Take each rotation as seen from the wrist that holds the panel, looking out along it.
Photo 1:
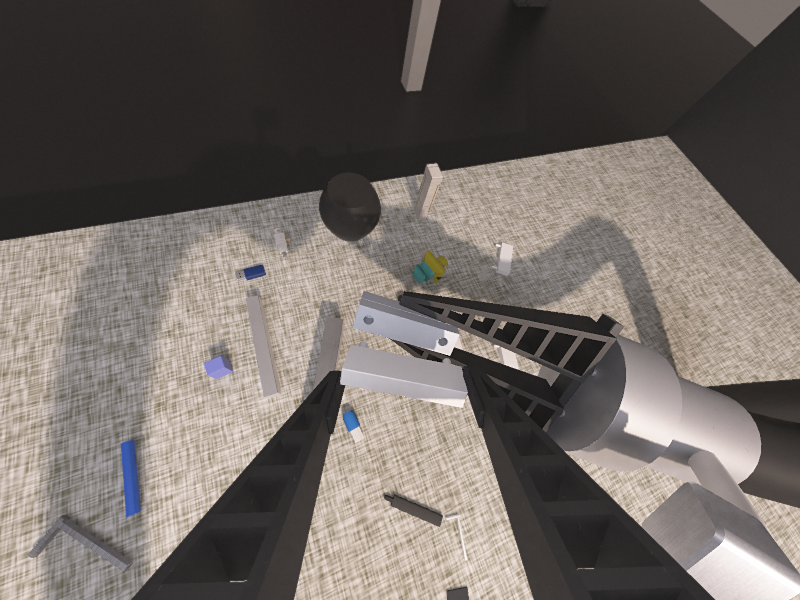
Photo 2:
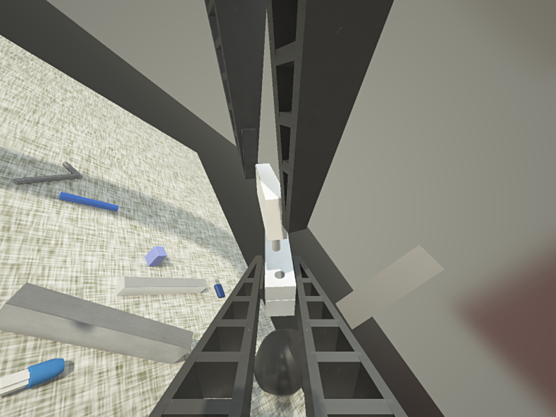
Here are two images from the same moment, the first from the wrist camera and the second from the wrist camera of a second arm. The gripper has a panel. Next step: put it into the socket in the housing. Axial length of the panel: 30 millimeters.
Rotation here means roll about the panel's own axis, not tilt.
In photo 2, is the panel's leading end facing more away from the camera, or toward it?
Away
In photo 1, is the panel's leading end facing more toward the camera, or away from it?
Away
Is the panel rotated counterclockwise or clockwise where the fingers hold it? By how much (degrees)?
14° clockwise
